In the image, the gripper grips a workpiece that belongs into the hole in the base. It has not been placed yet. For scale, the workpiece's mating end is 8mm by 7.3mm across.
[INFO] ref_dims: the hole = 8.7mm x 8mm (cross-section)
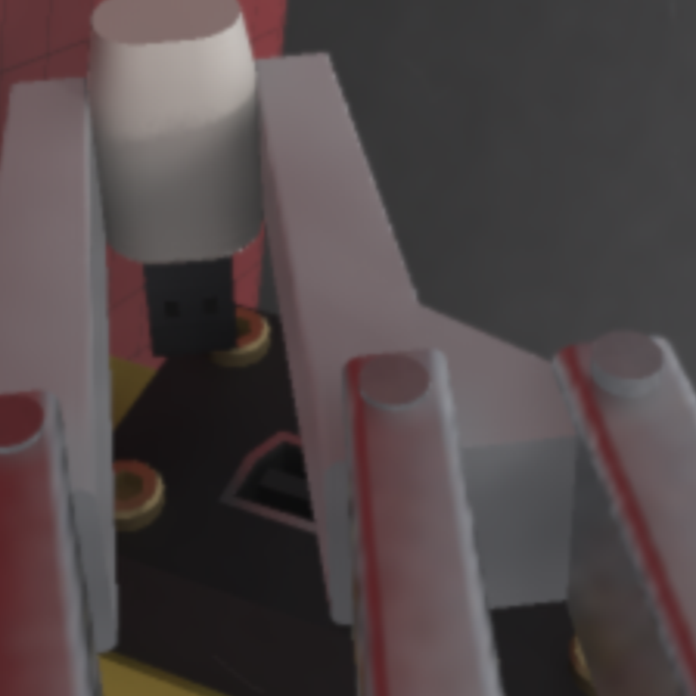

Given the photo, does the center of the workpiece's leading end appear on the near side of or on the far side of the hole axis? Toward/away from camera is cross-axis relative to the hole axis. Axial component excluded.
far side

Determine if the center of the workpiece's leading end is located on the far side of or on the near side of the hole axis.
far side

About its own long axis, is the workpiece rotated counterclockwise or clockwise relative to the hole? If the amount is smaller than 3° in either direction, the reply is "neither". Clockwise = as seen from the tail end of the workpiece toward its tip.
counterclockwise

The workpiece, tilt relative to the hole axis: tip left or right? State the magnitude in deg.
0°

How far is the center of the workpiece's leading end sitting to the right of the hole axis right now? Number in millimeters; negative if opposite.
-8.4

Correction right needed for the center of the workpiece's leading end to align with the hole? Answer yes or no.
yes
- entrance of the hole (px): (295, 479)
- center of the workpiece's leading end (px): (193, 329)
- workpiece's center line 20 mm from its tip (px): (178, 154)
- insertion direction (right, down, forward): [0.06, 0.86, 0.51]
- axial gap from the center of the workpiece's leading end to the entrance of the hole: 8.8 mm
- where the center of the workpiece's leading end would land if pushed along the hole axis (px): (199, 398)
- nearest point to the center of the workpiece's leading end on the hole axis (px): (291, 408)
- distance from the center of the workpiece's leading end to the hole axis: 14.1 mm
